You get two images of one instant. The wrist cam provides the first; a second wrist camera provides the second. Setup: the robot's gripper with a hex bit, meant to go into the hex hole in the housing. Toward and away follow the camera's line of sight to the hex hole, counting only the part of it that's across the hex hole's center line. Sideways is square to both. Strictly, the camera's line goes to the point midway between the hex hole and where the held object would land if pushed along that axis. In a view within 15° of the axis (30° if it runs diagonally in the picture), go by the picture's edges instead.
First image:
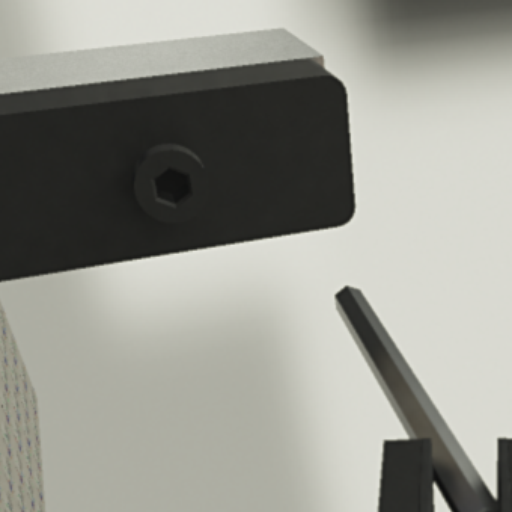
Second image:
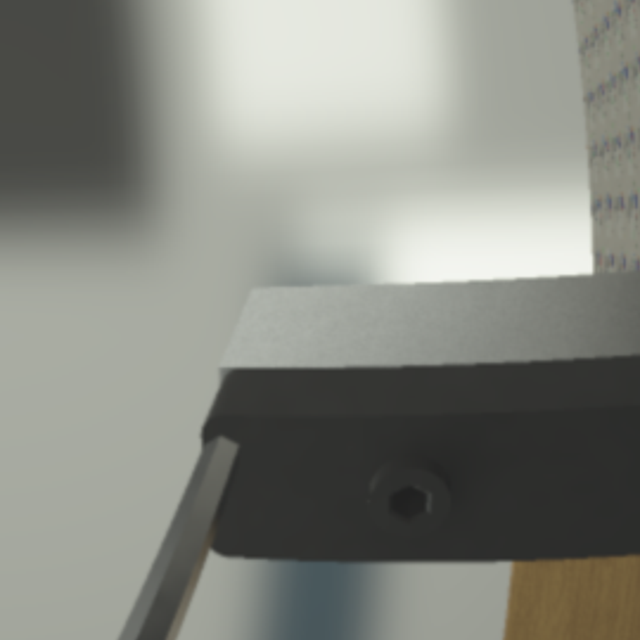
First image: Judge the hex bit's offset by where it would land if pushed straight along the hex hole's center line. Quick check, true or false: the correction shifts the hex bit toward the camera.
True
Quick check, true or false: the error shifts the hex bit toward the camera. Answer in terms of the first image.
False
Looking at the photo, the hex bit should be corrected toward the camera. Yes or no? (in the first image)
Yes
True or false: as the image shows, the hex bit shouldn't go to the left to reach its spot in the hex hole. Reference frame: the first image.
False
